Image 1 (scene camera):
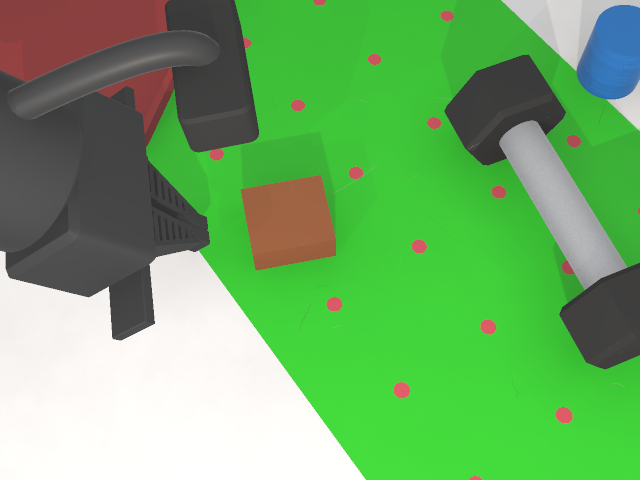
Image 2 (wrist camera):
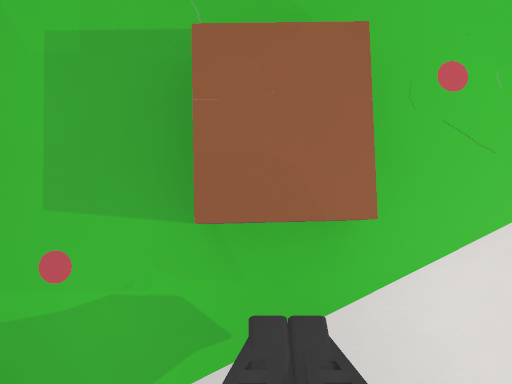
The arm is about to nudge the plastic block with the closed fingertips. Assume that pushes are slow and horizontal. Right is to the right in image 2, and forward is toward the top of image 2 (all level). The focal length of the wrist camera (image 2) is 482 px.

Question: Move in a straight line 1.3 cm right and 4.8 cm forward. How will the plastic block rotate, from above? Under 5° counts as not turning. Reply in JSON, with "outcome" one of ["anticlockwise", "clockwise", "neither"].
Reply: {"outcome": "anticlockwise"}

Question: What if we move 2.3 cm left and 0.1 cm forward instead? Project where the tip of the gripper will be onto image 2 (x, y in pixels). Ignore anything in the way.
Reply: (184, 331)

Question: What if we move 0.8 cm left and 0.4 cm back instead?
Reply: (249, 353)
